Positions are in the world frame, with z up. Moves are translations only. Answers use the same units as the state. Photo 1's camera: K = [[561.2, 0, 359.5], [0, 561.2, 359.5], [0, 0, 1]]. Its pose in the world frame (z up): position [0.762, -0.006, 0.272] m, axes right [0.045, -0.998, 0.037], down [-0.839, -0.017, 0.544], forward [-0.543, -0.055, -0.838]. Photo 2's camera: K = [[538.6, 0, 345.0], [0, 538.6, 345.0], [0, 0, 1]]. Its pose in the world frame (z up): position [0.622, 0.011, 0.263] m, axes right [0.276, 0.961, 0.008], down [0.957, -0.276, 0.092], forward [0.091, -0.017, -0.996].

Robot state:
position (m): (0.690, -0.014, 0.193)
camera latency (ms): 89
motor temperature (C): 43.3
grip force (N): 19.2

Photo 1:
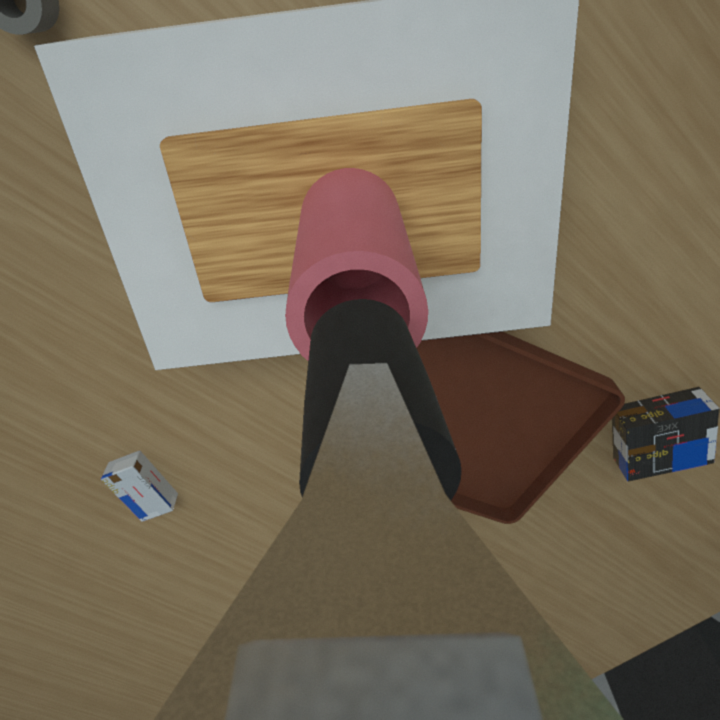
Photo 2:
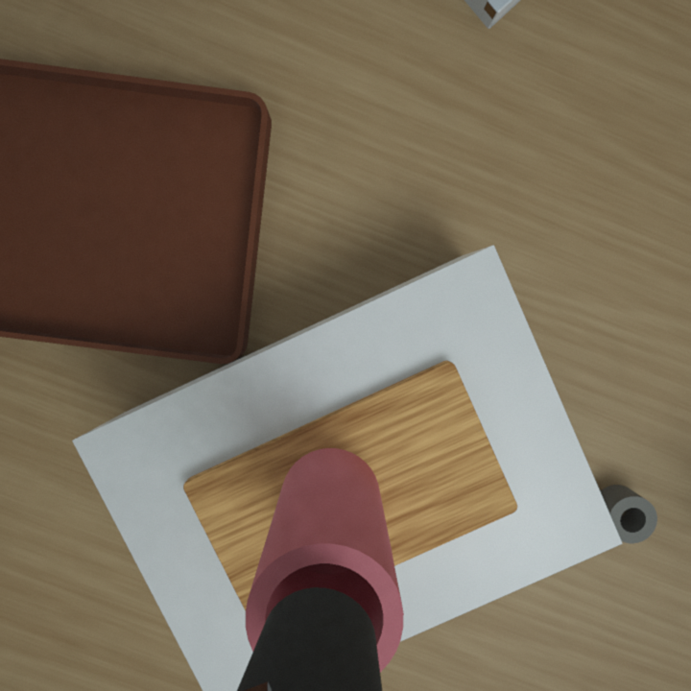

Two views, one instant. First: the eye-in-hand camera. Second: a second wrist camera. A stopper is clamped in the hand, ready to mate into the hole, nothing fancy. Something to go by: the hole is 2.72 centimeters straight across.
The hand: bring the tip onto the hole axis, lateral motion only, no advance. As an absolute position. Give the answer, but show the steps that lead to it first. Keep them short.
Now at (0.690, -0.014, 0.193)
Move by (0.001, 0.000, 0.000)
x: 0.690 + 0.001 = 0.691
y: -0.014 + 0.000 = -0.014
z: 0.193 + 0.000 = 0.193
So: (0.691, -0.014, 0.193)
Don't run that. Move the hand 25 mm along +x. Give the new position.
(0.715, -0.014, 0.193)
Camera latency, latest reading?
89 ms
